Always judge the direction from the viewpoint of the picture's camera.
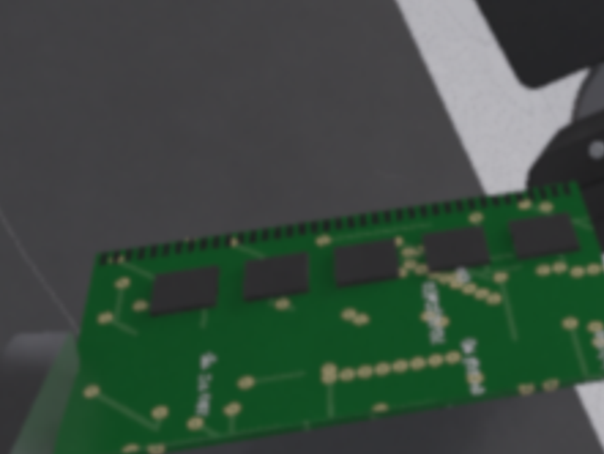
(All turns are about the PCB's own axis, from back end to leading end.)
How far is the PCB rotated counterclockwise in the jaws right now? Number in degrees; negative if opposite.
+5
